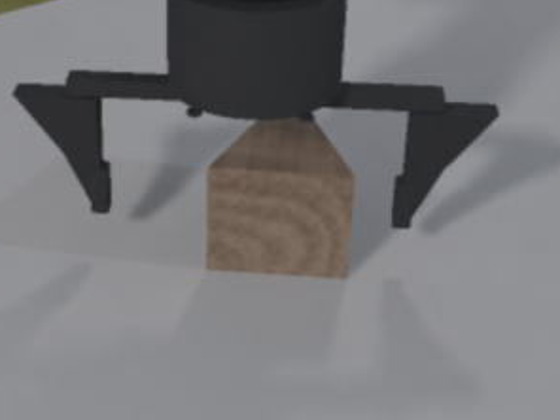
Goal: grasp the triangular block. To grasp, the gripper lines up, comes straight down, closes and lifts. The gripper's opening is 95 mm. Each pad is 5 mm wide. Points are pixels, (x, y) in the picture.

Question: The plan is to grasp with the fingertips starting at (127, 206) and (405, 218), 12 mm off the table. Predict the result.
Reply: It's held firmly, and lifts cleanly.
